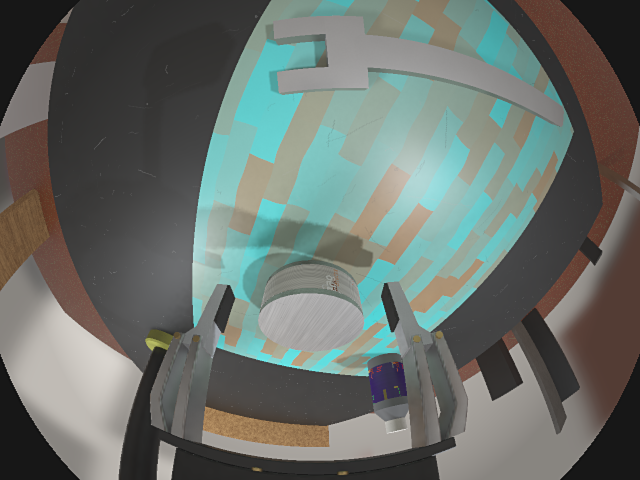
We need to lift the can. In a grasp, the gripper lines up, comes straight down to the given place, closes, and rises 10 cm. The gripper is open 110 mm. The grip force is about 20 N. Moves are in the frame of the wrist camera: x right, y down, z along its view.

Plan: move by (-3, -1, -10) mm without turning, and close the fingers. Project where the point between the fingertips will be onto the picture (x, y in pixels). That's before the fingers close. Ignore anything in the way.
(299, 294)

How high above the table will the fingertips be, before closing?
35 mm

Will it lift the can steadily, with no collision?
No.

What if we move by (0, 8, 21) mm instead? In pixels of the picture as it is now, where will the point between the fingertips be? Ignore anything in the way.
(307, 296)
